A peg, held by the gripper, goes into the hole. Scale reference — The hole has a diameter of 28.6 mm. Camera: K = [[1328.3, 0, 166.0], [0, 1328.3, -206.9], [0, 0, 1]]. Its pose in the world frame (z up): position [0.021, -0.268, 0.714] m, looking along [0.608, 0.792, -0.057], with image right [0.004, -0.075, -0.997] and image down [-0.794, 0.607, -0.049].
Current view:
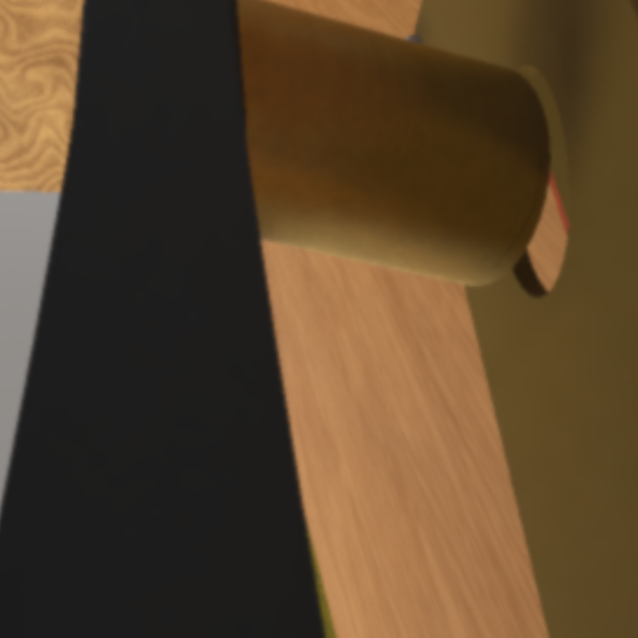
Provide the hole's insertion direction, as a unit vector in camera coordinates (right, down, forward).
[1.00, 0.05, 0.06]

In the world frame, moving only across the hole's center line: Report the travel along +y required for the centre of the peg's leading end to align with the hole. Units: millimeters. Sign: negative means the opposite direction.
0.2

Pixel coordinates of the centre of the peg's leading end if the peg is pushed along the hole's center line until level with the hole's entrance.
(529, 175)

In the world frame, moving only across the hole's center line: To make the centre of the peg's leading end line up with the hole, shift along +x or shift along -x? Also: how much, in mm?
-x, 0.4 mm

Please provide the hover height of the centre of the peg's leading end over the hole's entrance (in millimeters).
6.0 mm

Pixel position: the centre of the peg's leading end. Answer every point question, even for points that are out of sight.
(483, 173)

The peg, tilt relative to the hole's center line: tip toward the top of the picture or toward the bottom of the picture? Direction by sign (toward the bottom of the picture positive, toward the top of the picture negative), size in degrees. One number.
10.2

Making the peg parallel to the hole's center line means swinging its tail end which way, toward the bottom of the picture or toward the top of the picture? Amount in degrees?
Down, 10.2°

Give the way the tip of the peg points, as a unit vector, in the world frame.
[-0.06, 0.34, -0.94]

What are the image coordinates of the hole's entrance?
(529, 178)

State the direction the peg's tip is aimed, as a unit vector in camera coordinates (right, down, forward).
[0.91, 0.29, 0.29]

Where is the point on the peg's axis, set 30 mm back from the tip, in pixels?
(275, 121)

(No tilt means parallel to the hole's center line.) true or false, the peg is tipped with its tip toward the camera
false

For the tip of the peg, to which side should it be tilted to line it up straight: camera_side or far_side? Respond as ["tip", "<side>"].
["tip", "camera_side"]

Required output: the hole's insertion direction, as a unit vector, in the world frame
[0.00, 0.00, -1.00]

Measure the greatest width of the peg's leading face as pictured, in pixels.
220 px

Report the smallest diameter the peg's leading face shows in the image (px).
123 px
